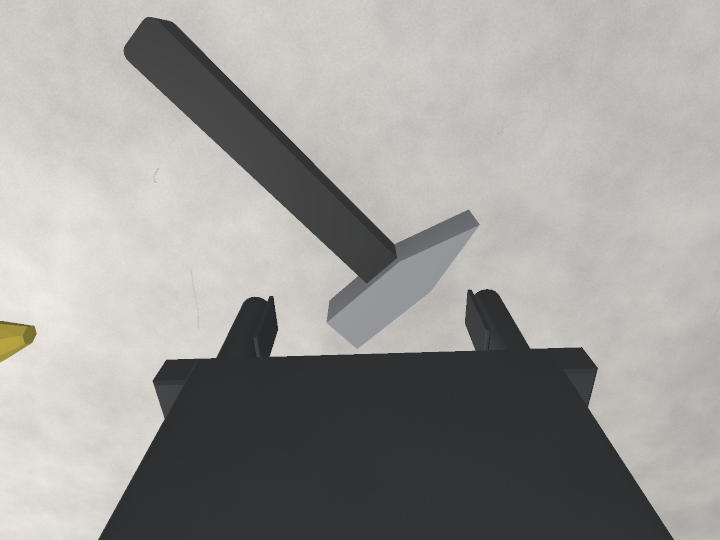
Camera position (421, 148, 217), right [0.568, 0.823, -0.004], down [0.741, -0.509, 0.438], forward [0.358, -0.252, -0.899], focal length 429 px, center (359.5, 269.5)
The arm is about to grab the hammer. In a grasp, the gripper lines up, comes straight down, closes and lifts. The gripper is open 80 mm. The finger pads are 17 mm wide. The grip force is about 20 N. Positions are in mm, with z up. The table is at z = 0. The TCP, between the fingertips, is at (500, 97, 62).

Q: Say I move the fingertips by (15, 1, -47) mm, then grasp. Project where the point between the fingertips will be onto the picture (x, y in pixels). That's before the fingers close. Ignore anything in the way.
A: (386, 282)

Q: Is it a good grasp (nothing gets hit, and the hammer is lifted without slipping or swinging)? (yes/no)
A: yes
